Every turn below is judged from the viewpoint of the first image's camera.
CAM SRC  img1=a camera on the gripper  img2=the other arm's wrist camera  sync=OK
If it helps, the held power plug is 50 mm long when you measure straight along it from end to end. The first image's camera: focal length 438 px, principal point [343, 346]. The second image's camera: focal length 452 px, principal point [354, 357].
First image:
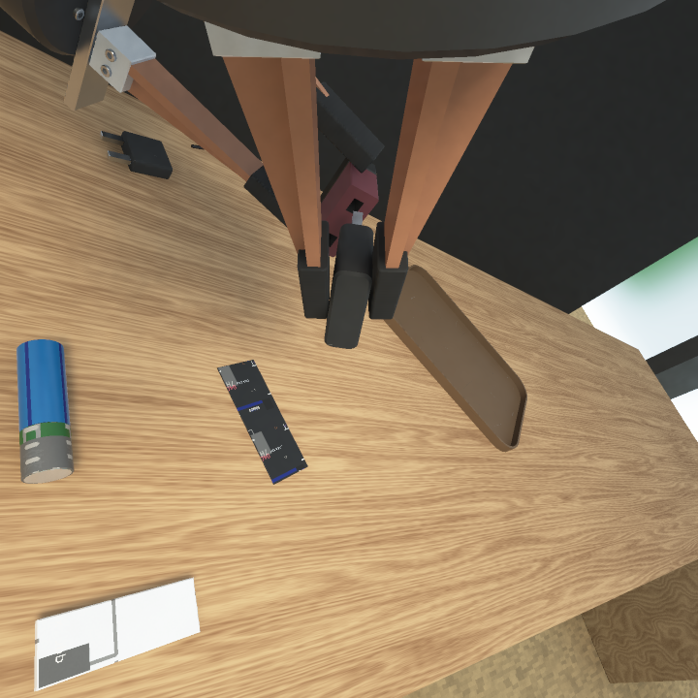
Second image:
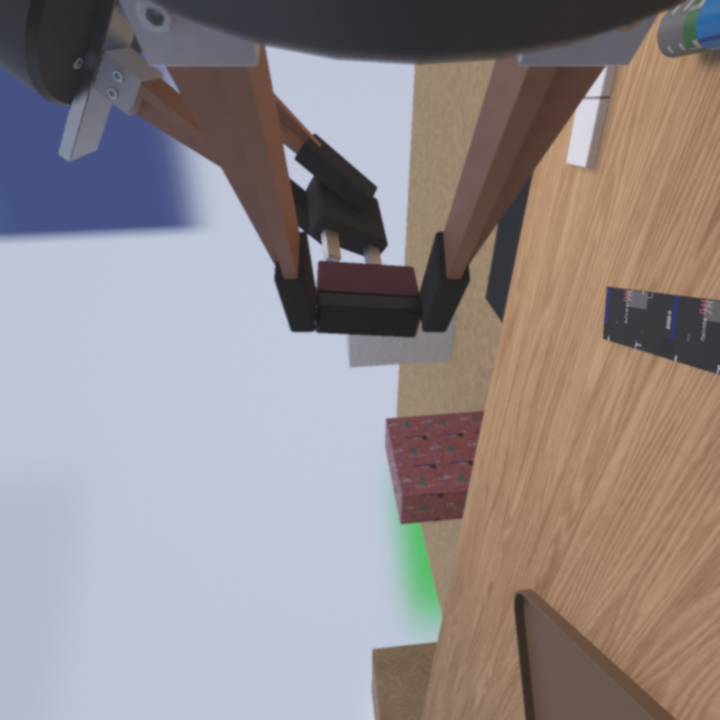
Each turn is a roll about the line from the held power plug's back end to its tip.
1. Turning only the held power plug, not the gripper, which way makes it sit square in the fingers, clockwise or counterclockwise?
counterclockwise
